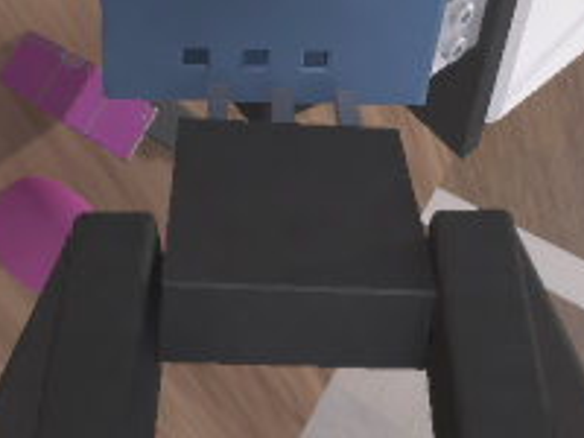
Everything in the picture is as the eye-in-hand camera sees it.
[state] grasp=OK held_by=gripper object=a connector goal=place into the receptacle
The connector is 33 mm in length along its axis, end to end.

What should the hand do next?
Tilt the connector's back end 14.1° away from the viewer, pivoting on its tip. Roll it 2.0° anticlockwise, as seen from its back end. Shift the connector 3.3 mm to the left and 0.9 mm away from the viewer. Then slide it straight in.

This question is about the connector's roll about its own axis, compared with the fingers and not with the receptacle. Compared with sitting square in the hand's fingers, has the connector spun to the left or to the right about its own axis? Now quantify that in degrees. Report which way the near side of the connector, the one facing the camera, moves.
6.1° right
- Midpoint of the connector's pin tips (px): (281, 94)
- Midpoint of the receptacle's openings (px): (255, 60)
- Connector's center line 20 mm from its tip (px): (289, 216)
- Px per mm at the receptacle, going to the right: 7.6
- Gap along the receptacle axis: 6.3 mm
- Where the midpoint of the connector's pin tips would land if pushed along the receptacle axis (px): (280, 55)
